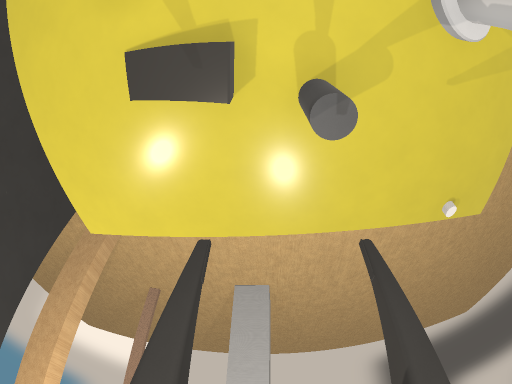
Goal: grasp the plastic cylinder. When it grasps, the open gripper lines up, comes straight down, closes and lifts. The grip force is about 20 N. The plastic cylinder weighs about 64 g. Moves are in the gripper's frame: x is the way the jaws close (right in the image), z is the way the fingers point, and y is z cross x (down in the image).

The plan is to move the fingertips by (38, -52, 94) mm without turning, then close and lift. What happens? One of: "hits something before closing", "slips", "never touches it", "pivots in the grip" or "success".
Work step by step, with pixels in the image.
Open fingertips: (272, 105) and (376, 113)
Their height above the table: 43 mm
Way in: clear.
The fingers overlap it by 19 mm from their tips.
Width at the pads: 37 mm
Once gripped, the pads press on it head-on.
Weight: about 64 g
Center of mass: (324, 105), 1 mm horizontally from the middle of where it's gripped
The pads can hold that.
Answer: success

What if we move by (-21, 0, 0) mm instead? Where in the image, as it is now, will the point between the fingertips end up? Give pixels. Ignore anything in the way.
(251, 243)

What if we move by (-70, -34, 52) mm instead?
(184, 149)

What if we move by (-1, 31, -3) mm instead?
(281, 275)

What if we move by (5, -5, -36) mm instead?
(304, 292)
